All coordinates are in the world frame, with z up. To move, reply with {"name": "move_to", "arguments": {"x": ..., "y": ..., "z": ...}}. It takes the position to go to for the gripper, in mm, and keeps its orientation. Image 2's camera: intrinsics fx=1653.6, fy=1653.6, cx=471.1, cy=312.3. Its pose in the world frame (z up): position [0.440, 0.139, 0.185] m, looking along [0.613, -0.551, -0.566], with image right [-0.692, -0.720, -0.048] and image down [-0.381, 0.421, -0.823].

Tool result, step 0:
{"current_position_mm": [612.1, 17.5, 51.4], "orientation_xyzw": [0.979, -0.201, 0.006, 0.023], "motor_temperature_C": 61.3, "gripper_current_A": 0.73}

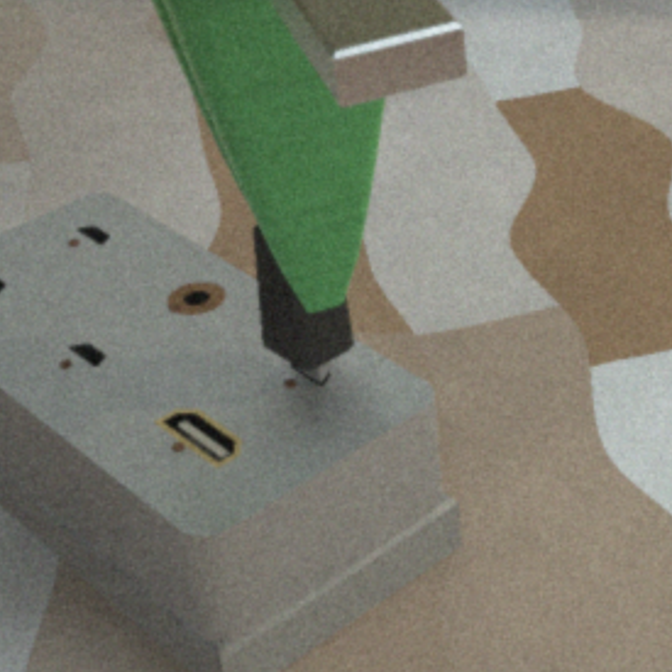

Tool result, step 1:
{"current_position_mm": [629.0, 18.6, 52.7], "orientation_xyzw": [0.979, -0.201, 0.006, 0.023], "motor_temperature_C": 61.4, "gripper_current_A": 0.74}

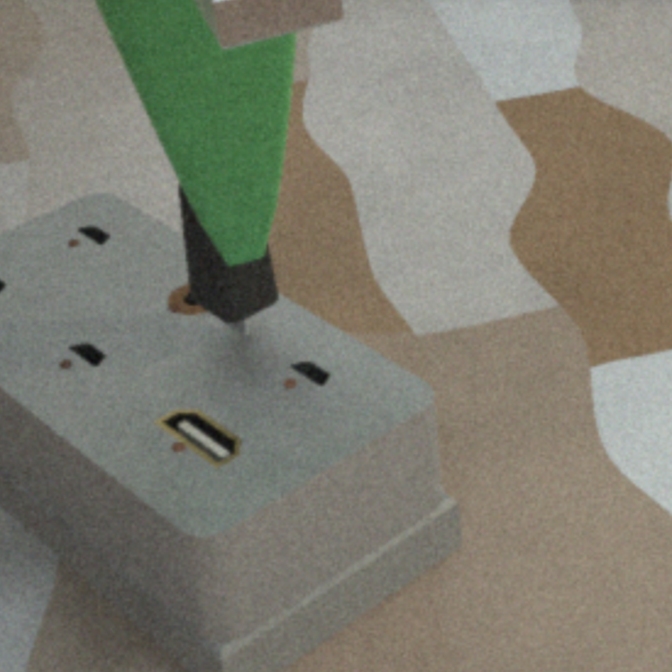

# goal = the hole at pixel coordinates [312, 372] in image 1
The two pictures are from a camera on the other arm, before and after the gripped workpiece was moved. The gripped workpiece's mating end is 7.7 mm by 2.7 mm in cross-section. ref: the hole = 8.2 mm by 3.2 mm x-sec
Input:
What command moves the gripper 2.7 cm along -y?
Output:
{"name": "move_to", "arguments": {"x": 629.0, "y": -8.4, "z": 52.7}}
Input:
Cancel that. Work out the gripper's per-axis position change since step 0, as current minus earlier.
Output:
[16.9, 1.1, 1.3]
